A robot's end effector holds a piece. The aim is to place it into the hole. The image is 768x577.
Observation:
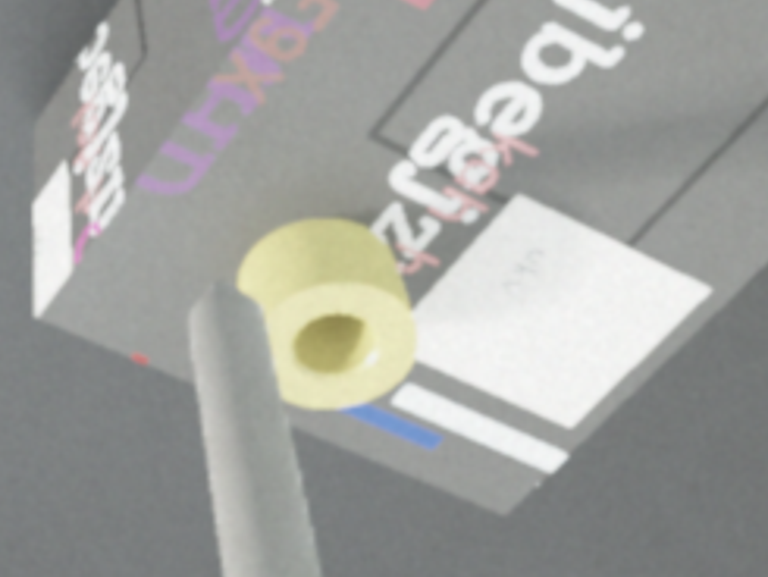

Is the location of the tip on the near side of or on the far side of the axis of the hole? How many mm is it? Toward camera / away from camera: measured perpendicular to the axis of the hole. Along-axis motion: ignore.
12 mm to the near side

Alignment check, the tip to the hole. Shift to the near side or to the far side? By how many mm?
12 mm to the far side

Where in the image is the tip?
[221, 288]

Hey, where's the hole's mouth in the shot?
[335, 347]

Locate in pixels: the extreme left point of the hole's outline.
[294, 355]

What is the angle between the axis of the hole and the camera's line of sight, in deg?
45

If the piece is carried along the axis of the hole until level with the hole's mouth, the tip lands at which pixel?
[218, 274]
